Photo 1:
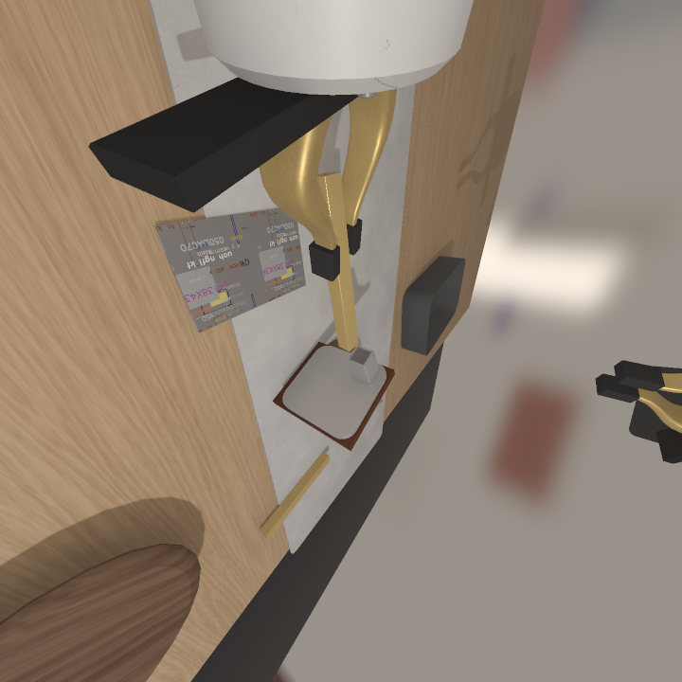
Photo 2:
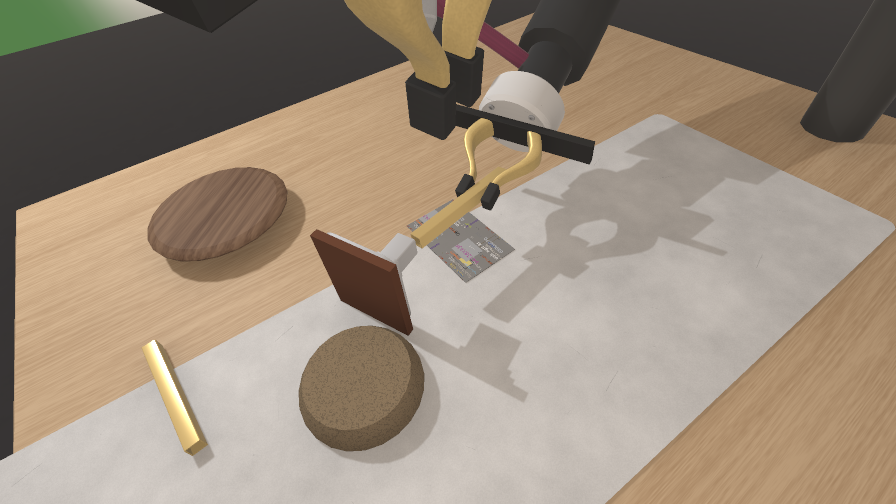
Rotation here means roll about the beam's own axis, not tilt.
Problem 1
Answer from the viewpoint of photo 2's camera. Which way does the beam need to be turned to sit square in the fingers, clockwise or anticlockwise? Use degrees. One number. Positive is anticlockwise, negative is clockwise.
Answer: -11
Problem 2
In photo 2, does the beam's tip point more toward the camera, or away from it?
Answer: toward
